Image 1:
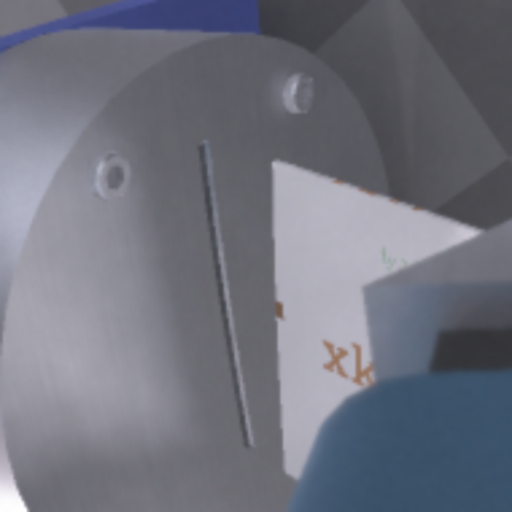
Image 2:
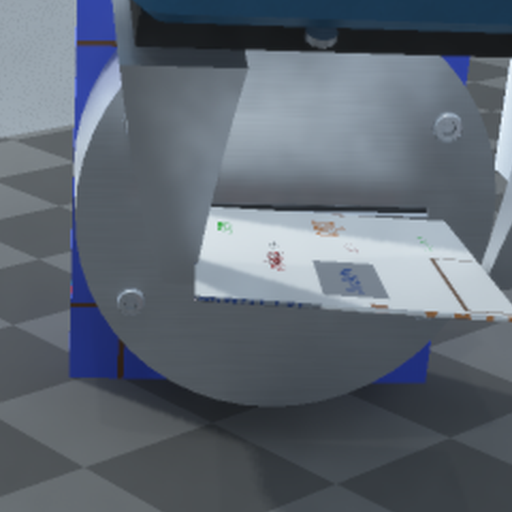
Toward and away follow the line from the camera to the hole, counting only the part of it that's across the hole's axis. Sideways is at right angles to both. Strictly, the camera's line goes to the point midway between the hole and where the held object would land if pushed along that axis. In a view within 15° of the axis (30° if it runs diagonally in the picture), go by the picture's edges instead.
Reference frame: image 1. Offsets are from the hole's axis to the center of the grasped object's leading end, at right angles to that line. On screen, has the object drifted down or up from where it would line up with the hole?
Down
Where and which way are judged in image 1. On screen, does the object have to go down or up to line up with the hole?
Up
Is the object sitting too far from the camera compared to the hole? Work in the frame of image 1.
No
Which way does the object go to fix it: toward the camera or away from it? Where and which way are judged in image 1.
Away from the camera, 2 mm.
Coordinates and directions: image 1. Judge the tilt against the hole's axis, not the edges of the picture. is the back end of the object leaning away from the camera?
no
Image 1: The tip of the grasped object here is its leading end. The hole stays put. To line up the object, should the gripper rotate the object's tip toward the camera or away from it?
Rotate the tip 3° toward the camera.
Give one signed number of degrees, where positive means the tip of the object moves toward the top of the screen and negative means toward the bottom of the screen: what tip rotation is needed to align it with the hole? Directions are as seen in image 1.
-8
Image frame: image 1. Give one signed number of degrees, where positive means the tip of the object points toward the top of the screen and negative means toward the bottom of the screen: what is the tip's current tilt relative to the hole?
8
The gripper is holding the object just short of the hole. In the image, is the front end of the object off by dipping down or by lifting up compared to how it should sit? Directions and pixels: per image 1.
up
